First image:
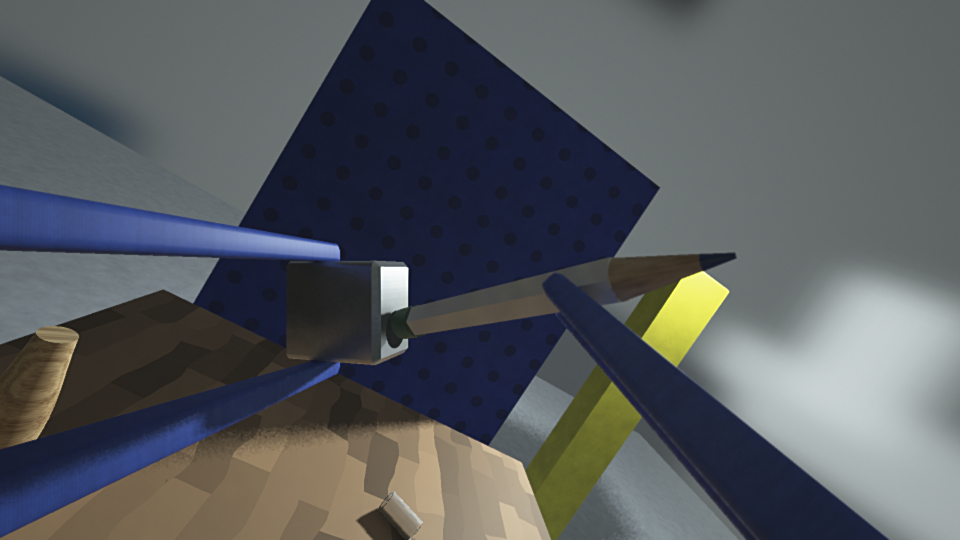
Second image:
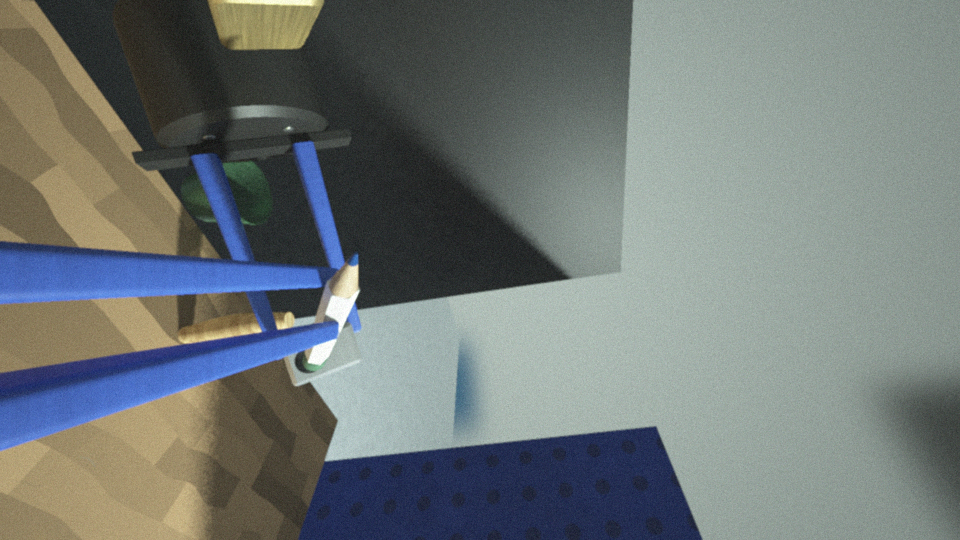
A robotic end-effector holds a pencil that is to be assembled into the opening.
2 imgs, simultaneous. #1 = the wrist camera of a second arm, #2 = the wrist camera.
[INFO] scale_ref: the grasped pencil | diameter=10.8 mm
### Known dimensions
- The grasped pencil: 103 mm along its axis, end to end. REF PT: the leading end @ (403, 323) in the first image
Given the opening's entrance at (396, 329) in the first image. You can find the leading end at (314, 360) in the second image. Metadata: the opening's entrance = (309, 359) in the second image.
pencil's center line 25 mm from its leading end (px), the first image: (447, 314)
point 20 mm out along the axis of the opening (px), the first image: (448, 331)
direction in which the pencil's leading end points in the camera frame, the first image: [-0.70, 0.21, 0.68]
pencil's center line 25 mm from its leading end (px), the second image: (320, 343)
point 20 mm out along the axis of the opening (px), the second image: (311, 369)
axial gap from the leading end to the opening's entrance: 2 mm
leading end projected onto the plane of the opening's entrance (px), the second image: (313, 359)
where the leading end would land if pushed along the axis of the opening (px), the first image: (397, 323)
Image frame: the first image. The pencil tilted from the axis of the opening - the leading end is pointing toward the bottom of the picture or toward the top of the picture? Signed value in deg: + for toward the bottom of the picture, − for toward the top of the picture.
8
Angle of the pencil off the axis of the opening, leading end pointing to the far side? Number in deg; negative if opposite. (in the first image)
30
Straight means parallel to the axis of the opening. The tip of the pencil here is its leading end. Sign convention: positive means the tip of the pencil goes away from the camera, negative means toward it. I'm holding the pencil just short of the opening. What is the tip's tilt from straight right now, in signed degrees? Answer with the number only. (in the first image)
30
